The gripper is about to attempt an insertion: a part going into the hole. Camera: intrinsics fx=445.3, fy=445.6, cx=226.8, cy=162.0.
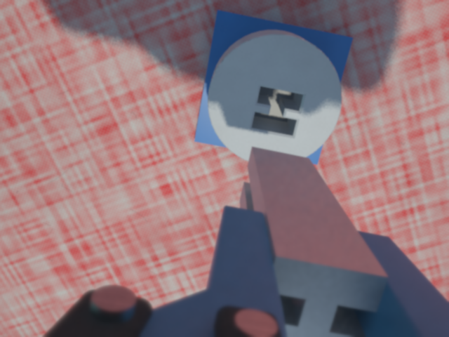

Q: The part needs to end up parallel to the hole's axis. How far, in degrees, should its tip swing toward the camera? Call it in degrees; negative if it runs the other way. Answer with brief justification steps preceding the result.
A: If it were straight, the part would be seen about 23° from end-on
It's seen about 19° from end-on
Its rear end leans 23 - 19 = 4° toward the camera, so its tip points away from the camera
So: +4

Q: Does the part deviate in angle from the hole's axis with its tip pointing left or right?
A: left

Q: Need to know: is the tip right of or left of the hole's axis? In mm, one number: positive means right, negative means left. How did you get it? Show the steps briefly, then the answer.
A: Tip at (273, 179), hole at (277, 111)
Gap along the axis ≈ 62.8 mm
Pushed straight in, it lands at (262, 125)
Its miss has a component of 17.8 px left
Scale that way ≈ 2.29 px/mm
Offset = 17.8 / 2.29 = 7.8 mm
So: -7.8

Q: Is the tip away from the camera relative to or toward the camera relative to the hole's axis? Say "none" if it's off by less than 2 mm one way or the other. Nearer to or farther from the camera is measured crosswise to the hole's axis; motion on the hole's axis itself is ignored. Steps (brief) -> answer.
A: Tip at (273, 179), hole at (277, 111)
Gap along the axis ≈ 62.8 mm
Pushed straight in, it lands at (262, 125)
Its miss has a component of 8.5 px away from the camera
Scale that way ≈ 2.2 px/mm
Offset = 8.5 / 2.2 = 3.9 mm
So: away
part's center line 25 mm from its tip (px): (283, 210)
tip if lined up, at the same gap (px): (295, 161)
